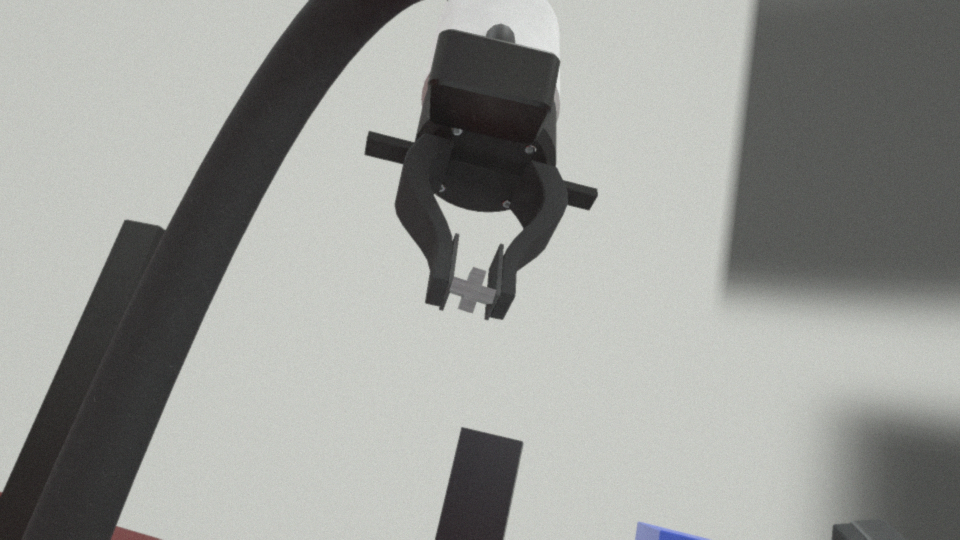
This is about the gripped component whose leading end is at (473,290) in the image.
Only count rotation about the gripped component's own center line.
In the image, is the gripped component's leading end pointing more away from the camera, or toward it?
toward
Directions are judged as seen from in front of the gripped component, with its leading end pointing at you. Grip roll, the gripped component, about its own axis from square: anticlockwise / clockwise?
clockwise
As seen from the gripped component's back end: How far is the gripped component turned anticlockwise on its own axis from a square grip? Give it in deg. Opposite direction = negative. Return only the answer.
6
